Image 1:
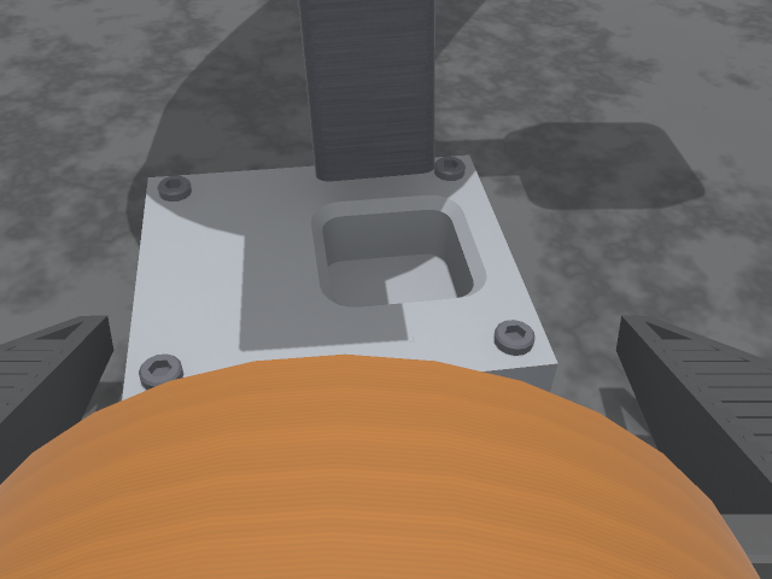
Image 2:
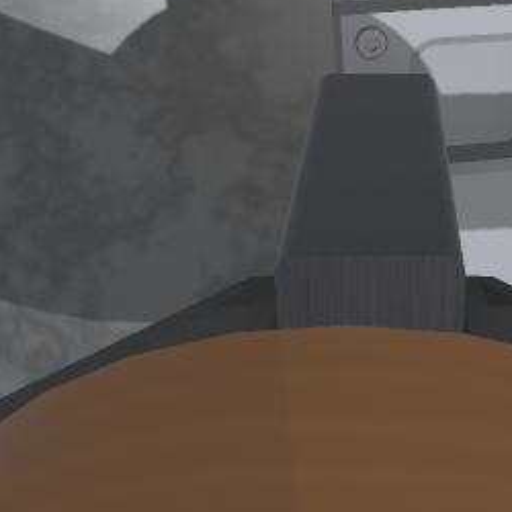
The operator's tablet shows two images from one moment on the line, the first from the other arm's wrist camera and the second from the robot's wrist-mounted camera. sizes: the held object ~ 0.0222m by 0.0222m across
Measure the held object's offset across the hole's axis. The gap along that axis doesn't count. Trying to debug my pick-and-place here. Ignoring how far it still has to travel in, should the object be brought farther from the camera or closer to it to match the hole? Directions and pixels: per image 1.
Closer
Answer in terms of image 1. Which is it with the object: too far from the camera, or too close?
Too far from the camera, 21.3 mm.
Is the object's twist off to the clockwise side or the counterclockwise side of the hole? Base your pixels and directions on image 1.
clockwise
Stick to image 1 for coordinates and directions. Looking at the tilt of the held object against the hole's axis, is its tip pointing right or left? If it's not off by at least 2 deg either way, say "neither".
Right
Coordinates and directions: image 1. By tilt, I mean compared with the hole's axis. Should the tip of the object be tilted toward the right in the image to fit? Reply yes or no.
no
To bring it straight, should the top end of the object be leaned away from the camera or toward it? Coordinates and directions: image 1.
Lean it 8.3 degrees toward the camera.
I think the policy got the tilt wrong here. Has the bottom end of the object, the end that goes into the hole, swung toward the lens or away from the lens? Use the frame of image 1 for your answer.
toward
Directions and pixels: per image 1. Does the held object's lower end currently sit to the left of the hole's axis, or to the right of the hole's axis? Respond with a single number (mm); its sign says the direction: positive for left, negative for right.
5.0
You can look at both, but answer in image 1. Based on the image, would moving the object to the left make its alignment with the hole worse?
Yes
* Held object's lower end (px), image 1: (371, 151)
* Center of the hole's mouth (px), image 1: (395, 246)
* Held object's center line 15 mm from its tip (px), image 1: (367, 76)
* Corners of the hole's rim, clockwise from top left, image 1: (319, 209), (448, 199), (480, 287), (334, 300)
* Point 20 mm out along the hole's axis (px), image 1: (399, 151)
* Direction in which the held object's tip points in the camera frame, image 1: [0.04, 0.81, 0.58]
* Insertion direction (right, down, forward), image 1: [-0.02, 0.72, 0.69]
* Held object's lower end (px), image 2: (377, 129)
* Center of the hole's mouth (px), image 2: (481, 105)
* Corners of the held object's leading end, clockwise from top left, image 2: (317, 73), (436, 73), (434, 182), (320, 182)
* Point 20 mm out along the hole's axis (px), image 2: (507, 133)
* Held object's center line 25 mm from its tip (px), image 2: (375, 177)
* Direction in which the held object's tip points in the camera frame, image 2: [0.00, -0.44, 0.90]
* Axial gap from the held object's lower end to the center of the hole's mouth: 5.8 mm
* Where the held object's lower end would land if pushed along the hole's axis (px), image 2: (373, 120)
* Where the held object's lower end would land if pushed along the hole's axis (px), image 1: (370, 176)
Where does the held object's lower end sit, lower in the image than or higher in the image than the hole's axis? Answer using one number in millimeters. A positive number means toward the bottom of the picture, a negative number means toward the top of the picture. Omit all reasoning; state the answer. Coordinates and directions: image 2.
2.4
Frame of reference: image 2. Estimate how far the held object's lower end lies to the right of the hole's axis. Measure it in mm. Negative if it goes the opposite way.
-21.7
